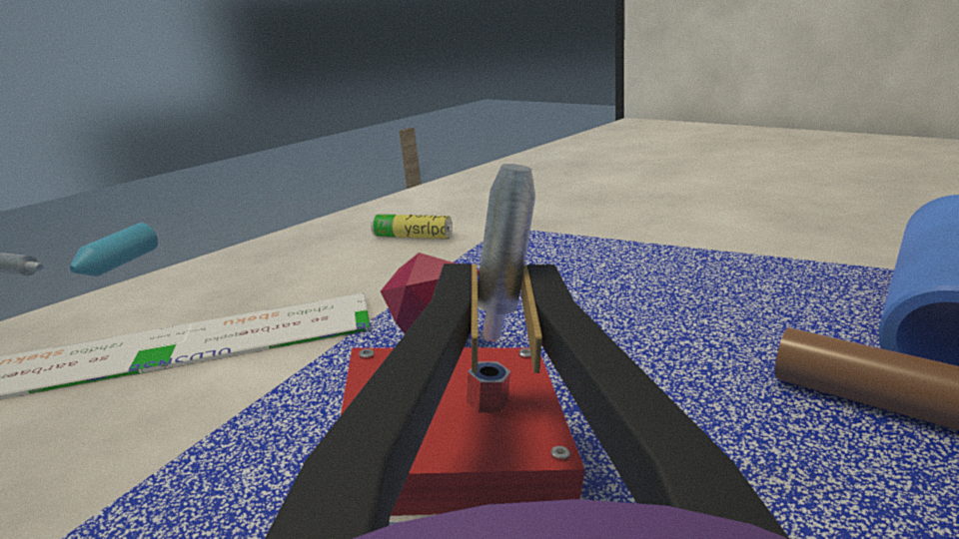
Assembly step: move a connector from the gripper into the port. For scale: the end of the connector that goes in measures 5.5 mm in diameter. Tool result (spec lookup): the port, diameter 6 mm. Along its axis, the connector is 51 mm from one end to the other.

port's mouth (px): (489, 371)
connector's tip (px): (491, 338)
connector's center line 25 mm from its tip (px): (503, 259)
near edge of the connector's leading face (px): (491, 341)
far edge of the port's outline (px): (489, 366)
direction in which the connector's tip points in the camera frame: [-0.12, 0.92, 0.36]
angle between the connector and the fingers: 91°
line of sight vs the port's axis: 58°
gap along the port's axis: 11 mm
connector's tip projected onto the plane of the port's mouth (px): (489, 371)
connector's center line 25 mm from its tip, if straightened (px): (497, 259)
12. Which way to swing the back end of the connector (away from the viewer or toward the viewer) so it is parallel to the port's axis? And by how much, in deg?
0°
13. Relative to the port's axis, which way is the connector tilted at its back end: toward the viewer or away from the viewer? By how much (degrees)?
0°
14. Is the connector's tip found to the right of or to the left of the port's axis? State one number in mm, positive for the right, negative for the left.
0
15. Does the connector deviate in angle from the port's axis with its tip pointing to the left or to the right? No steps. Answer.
left
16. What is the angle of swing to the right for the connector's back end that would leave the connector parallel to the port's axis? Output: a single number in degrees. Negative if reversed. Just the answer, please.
-4
